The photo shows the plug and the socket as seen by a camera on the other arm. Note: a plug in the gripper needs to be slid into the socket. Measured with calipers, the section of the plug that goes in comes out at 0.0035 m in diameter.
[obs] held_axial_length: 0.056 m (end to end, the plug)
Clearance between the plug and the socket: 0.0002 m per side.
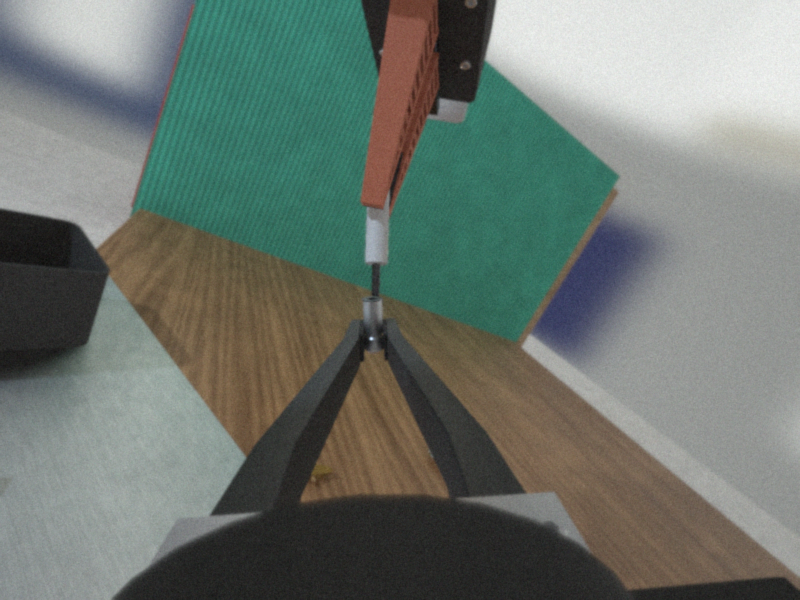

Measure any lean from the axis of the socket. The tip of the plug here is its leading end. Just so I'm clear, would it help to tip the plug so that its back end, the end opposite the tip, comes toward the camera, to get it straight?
Yes
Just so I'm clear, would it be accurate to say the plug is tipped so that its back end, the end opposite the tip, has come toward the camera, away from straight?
No
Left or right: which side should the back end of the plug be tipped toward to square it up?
Left
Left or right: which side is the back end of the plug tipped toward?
Right
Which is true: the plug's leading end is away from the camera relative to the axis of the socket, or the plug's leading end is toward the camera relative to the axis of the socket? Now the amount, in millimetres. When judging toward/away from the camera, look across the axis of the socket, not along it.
0 mm
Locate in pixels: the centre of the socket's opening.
(372, 298)
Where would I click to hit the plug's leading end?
(375, 296)
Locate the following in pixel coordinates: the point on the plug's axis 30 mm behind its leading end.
(377, 226)
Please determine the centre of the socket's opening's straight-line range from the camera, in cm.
15.8 cm
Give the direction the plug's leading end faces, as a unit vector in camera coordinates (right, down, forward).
[-0.02, 1.00, -0.10]
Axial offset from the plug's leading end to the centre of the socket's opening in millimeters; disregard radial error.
1 mm
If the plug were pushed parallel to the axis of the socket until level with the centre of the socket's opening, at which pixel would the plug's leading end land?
(375, 298)
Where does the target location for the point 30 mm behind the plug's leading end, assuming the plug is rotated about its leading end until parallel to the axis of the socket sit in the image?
(372, 223)
